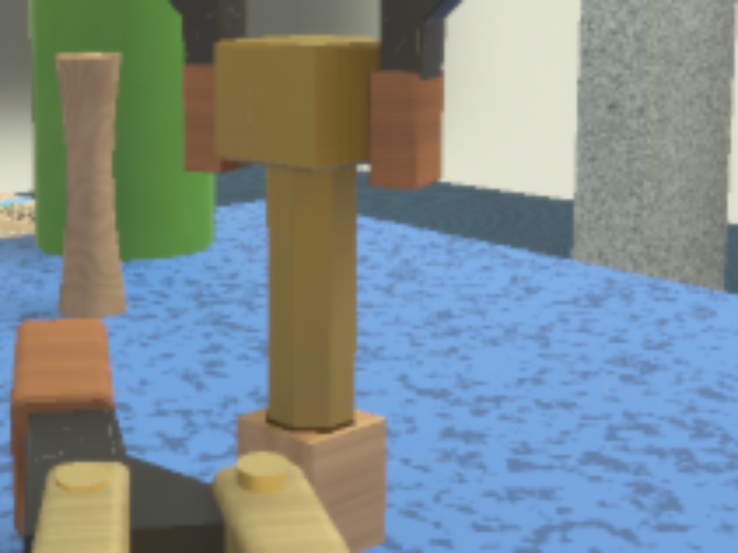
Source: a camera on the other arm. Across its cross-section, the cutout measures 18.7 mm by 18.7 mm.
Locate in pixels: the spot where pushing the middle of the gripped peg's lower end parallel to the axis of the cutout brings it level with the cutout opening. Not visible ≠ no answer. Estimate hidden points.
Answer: (310, 417)
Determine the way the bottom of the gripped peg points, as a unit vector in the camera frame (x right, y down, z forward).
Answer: [0.01, 0.99, 0.14]
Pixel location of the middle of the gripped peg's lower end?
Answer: (310, 416)
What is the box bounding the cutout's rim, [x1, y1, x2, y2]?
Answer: [266, 403, 355, 433]
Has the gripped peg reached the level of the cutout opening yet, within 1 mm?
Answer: yes
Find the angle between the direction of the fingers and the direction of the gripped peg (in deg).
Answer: 0 degrees
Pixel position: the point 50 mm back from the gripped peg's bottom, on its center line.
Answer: (311, 183)
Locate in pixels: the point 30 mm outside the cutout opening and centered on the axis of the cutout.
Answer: (311, 278)
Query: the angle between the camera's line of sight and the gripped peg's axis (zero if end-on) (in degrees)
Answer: 71 degrees
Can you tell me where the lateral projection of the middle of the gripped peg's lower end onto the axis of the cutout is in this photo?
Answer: (310, 416)
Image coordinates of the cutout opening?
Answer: (310, 417)
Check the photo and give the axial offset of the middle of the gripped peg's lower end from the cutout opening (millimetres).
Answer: 0.2 mm
